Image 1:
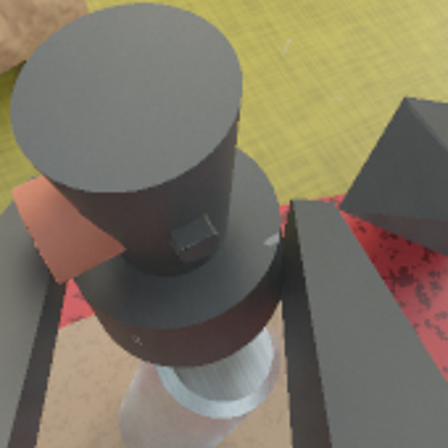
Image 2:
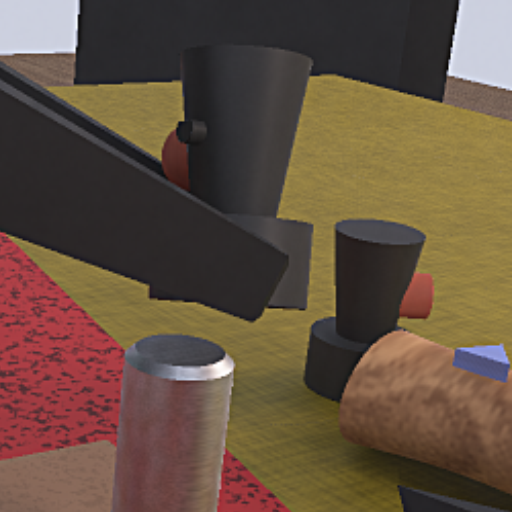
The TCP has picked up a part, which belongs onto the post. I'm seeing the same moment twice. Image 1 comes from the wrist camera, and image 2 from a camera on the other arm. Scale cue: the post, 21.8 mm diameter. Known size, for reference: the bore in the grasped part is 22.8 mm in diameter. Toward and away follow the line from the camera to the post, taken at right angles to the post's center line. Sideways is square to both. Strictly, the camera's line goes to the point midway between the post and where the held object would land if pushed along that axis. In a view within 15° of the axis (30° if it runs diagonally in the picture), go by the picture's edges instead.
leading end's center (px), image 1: [186, 272]
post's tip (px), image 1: [220, 347]
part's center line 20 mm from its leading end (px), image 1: [166, 212]
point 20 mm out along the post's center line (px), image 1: [251, 304]
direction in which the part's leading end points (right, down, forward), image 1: [0.12, 0.54, 0.84]
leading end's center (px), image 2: [226, 304]
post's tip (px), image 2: [180, 349]
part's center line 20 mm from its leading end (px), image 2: [234, 203]
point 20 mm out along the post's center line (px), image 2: [190, 251]
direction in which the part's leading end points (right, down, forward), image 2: [-0.07, 1.00, 0.06]
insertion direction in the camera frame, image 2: [-0.08, 0.92, 0.38]
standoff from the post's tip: 7.4 mm
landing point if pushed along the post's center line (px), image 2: [222, 339]
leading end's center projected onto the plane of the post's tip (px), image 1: [178, 289]
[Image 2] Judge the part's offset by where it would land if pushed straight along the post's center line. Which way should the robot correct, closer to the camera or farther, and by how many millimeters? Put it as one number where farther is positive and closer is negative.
-8.8 mm
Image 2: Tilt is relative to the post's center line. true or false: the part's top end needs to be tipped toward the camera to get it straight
true
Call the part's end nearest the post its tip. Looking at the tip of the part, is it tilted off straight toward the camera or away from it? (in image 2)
Toward
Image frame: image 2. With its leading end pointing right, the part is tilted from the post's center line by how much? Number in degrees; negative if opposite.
+1.9
